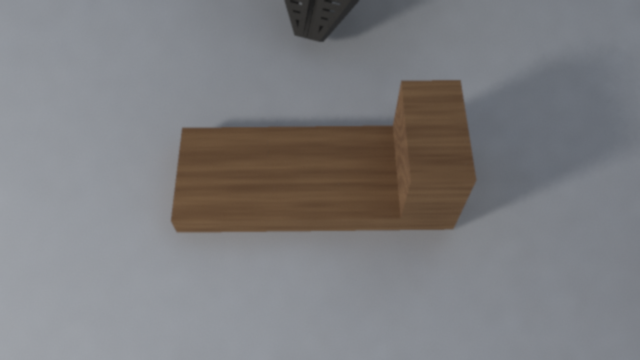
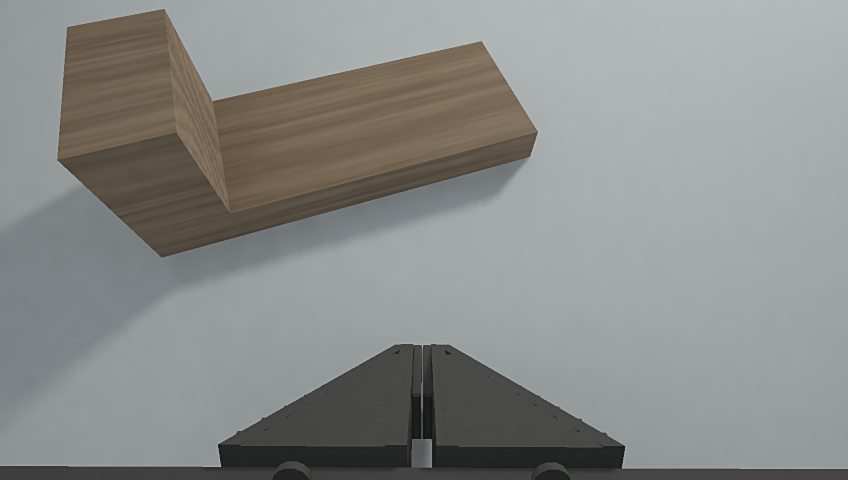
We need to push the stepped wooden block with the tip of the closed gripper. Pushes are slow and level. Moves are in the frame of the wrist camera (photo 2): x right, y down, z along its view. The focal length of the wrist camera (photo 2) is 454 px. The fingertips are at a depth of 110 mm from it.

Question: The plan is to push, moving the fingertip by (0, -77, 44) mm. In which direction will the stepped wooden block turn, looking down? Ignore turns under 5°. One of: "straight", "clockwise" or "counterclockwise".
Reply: counterclockwise

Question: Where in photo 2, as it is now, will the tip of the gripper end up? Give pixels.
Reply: (423, 102)

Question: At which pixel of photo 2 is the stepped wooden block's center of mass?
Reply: (280, 133)

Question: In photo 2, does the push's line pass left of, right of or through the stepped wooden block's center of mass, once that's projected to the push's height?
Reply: Right of it
